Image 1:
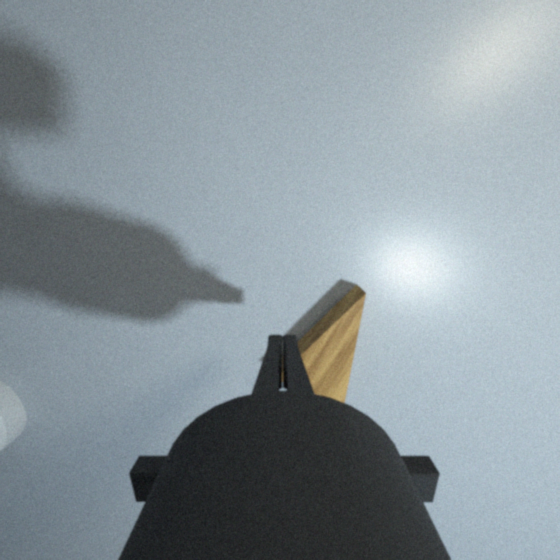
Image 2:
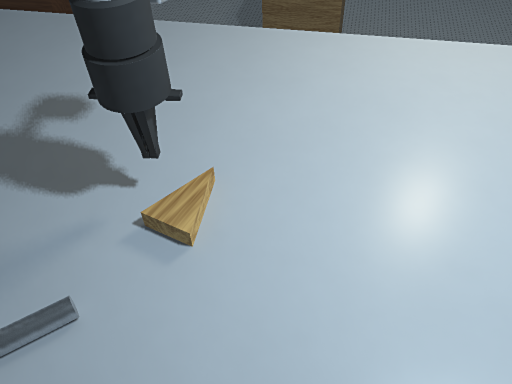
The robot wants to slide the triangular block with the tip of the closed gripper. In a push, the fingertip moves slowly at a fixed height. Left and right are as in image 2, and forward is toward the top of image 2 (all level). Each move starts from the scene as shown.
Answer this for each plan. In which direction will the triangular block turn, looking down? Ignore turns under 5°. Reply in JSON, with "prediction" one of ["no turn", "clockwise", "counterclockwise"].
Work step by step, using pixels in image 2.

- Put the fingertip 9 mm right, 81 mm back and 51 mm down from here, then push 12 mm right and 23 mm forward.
Center of mass: [183, 209]
Path: [157, 244] to [172, 227]
Looking along the push, its line passes 1 mm left of the center of mass.
That leaves almost no lever to turn it.
Answer: {"prediction": "no turn"}

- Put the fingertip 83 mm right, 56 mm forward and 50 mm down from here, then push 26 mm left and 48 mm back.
Center of mass: [183, 209]
Path: [233, 153] to [210, 181]
Looking along the push, its line passes 1 mm right of the center of mass.
That leaves almost no lever to turn it.
Answer: {"prediction": "no turn"}

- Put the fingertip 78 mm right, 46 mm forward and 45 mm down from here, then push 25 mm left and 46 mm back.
Center of mass: [183, 209]
Path: [229, 156] to [206, 183]
The line of the push goes through the center of mass.
That leaves almost no lever to turn it.
Answer: {"prediction": "no turn"}
